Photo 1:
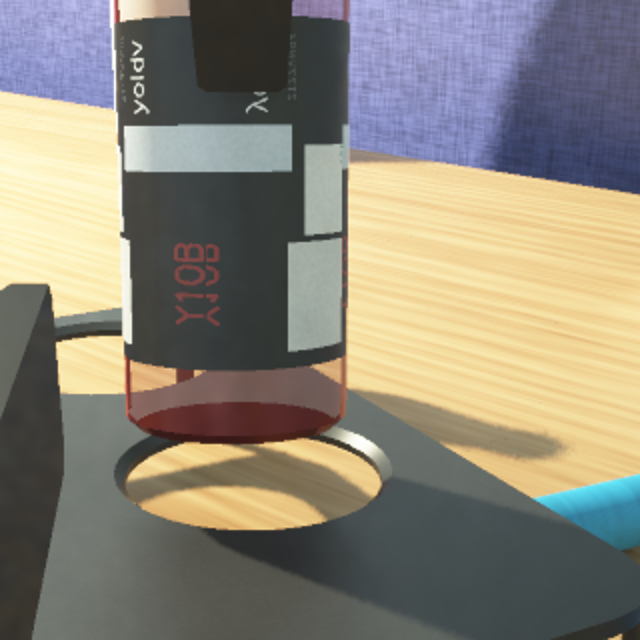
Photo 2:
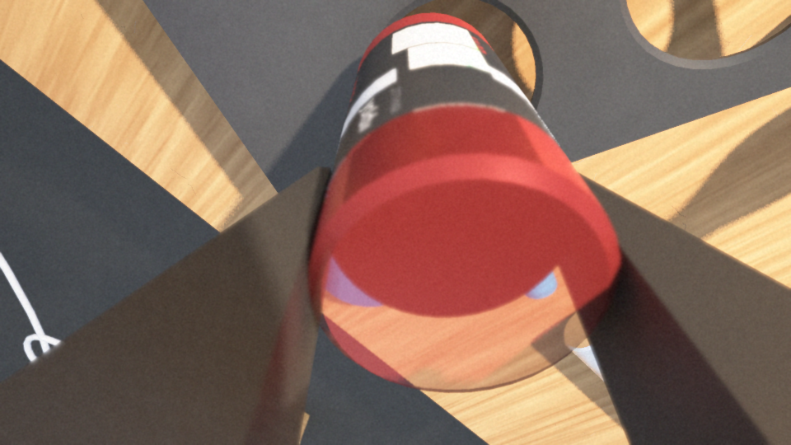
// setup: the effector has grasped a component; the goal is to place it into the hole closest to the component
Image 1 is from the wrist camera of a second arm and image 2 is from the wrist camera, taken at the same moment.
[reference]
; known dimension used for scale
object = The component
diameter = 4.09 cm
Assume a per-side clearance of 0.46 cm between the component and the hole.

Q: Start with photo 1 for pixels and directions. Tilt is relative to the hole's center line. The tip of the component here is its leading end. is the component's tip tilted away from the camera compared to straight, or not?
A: no
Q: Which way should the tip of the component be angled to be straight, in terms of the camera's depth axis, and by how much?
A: Away from the camera, 10°
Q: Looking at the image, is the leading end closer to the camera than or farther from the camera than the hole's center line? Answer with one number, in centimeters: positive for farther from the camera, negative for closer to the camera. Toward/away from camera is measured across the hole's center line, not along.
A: -0.66
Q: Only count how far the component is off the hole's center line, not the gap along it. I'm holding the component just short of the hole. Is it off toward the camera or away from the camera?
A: It's off toward the camera.
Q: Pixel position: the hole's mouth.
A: (253, 467)
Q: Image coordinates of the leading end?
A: (236, 421)
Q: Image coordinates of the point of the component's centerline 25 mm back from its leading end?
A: (235, 287)
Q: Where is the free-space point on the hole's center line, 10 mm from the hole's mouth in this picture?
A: (252, 420)
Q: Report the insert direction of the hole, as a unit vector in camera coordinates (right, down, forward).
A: [0.01, 0.92, 0.39]
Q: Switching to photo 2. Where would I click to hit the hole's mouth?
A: (452, 86)
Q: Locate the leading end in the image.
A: (427, 88)
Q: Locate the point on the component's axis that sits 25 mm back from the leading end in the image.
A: (432, 120)
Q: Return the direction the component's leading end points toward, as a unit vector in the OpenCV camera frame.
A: [0.00, -0.56, 0.83]
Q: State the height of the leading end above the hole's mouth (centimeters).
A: 1.24
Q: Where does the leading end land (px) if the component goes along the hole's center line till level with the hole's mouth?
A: (431, 75)
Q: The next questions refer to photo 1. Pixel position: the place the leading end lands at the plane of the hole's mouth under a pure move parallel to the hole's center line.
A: (237, 482)
